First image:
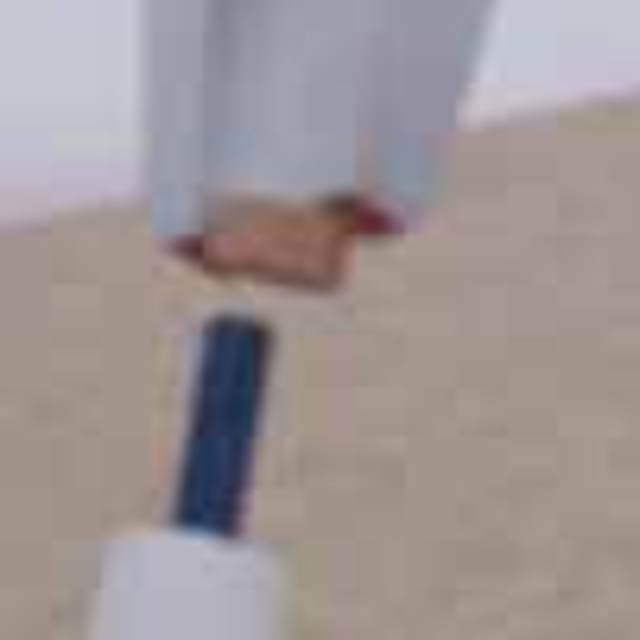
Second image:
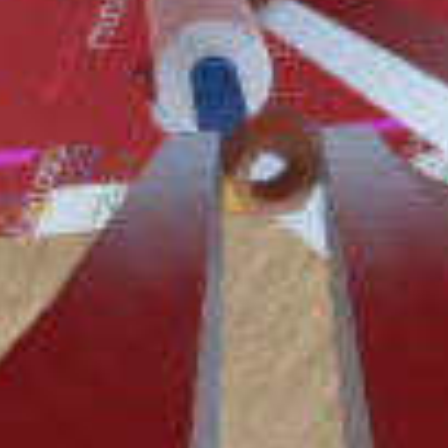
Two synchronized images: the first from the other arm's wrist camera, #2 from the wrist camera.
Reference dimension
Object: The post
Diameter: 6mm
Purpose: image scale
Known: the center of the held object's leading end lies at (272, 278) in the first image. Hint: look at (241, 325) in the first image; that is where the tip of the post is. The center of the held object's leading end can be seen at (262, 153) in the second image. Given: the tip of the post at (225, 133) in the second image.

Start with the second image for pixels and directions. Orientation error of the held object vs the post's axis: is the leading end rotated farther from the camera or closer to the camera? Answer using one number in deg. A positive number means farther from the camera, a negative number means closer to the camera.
-9.5

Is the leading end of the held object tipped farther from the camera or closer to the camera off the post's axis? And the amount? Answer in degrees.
Closer, 9.5°

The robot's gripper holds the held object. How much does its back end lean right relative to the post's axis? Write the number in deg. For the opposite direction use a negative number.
11.3

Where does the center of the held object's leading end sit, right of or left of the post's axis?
Right

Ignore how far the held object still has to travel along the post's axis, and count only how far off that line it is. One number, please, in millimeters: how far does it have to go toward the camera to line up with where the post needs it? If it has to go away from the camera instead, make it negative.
+2.2 mm

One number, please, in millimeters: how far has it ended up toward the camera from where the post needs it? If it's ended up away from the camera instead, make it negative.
-2.2 mm
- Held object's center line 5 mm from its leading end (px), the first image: (288, 215)
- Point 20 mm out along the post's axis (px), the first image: (283, 94)
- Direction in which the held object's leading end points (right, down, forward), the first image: [-0.25, 0.97, -0.02]
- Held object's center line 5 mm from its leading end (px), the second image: (277, 174)
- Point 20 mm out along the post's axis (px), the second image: (239, 204)
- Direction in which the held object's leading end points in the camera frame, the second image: [-0.33, -0.39, 0.86]
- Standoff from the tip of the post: 2.9 mm
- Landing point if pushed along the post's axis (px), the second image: (260, 144)
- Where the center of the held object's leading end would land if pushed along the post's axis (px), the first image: (266, 312)
